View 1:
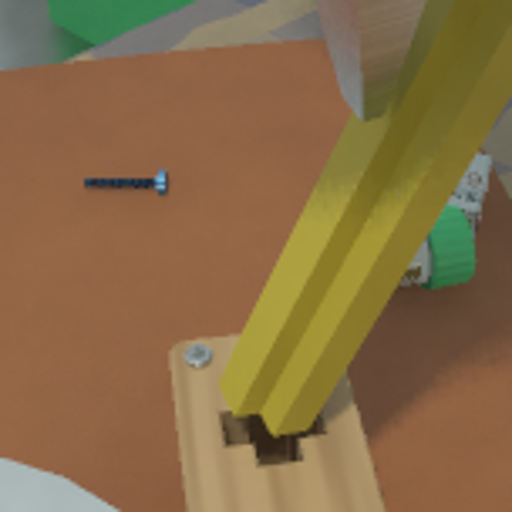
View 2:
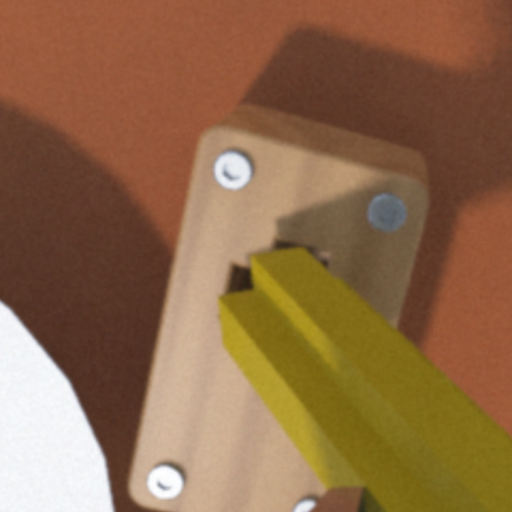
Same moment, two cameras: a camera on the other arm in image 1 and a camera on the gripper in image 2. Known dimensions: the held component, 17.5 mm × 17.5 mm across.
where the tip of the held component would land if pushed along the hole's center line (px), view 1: [268, 417]
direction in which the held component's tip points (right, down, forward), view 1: [-0.38, 0.72, 0.57]
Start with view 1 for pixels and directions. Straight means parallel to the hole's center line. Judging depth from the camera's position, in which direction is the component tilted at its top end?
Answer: Away from the camera's position
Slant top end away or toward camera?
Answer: toward
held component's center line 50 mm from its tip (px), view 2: [410, 456]
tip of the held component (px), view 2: [282, 311]
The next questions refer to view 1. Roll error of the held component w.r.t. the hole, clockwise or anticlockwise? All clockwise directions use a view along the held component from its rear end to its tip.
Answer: anticlockwise
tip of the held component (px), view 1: [268, 394]
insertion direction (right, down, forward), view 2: [-0.09, -0.34, 0.94]
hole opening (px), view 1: [272, 421]
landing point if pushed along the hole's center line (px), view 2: [286, 299]
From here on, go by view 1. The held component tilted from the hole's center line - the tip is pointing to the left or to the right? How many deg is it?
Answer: left, 21 degrees
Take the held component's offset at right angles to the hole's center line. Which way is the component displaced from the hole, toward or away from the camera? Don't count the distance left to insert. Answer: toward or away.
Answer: away
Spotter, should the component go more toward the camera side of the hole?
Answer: Yes
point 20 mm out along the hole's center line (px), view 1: [271, 347]
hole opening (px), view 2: [289, 306]
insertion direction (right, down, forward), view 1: [-0.02, 0.73, 0.68]
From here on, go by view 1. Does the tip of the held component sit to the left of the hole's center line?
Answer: yes
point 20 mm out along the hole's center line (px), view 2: [275, 343]
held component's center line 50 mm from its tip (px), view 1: [392, 169]
